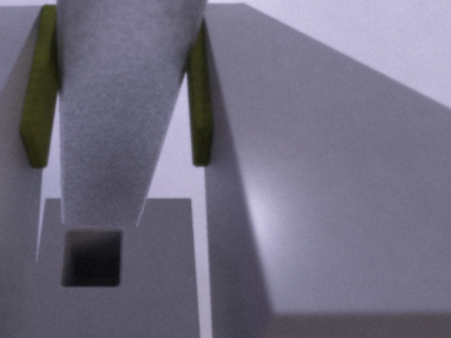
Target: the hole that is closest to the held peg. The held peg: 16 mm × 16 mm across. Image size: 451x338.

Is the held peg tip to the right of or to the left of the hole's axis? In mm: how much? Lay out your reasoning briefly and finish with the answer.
Leading end at [102, 189], hole at [91, 257]
Gap along the axis ≈ 46.6 mm
Pushed straight in, it lands at [111, 273]
Its miss has a component of 17.4 px to the right
Scale that way ≈ 3.58 px/mm
Offset = 17.4 / 3.58 = 4.9 mm
So: 4.9 mm right
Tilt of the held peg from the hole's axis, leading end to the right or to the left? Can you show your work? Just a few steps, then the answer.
Leading end at [102, 189]
50 mm back along its center line: [121, 42]
If it were straight, that would be at [82, 14]
The difference has a component of 33.4 px to the right
At about 7.14 px/mm, that's 33.4 / 7.14 = 4.7 mm
Its top leans asin(4.7 / 50) = 5° that way, so its leading end points to the left
So: Left
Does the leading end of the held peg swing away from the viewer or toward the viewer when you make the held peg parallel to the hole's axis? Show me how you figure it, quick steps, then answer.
Leading end at [102, 189]
50 mm back along its center line: [121, 42]
If it were straight, that would be at [82, 14]
The difference has a component of 29.7 px toward the viewer
At about 4.92 px/mm, that's 29.7 / 4.92 = 6.0 mm
Its top leans asin(6.0 / 50) = 7° that way, so its leading end points away from the viewer
So: Toward
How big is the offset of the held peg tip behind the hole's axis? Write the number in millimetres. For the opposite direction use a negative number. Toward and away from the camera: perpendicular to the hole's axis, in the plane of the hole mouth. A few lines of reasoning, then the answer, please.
Leading end at [102, 189], hole at [91, 257]
Gap along the axis ≈ 46.6 mm
Pushed straight in, it lands at [111, 273]
Its miss has a component of 19.7 px toward the viewer
Scale that way ≈ 3.46 px/mm
Offset = 19.7 / 3.46 = 5.7 mm
So: -5.7
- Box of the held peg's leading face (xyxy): [60, 153, 139, 228]
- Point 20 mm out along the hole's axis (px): [86, 225]
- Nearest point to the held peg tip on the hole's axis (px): [76, 170]
